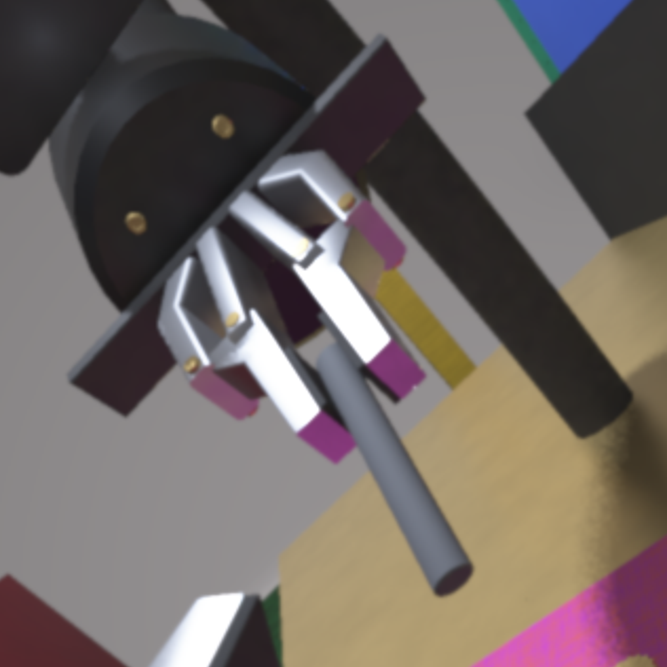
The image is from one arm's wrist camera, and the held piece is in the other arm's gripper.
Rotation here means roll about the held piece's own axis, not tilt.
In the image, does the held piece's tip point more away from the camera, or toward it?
Toward
